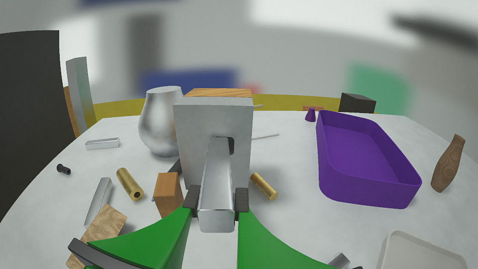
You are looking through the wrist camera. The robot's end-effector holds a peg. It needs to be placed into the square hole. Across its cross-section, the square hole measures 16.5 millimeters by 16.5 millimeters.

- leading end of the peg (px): (218, 145)
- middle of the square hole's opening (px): (223, 146)
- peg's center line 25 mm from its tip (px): (218, 161)
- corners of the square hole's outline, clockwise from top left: (212, 136), (234, 137), (233, 155), (213, 154)
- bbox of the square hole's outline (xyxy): [212, 136, 234, 155]
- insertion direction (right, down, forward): [0.02, -0.43, 0.90]
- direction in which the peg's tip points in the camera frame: [-0.09, -0.34, 0.94]
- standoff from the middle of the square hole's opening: 2.7 mm
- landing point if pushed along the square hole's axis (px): (219, 144)

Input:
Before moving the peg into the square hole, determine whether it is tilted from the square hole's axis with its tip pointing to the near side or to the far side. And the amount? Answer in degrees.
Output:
7° to the far side

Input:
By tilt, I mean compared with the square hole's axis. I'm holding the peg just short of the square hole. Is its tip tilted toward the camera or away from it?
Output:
Away from the camera.

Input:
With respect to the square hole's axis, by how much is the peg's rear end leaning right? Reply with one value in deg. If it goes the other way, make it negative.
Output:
+5

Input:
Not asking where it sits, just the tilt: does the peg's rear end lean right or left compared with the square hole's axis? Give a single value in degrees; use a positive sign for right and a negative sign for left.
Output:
+5

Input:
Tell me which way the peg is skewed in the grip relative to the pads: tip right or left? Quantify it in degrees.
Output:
6° left

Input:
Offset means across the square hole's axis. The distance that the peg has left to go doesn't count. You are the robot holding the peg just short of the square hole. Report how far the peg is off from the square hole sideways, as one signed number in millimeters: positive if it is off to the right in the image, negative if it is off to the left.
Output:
-3.6 mm
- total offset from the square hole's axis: 3.8 mm
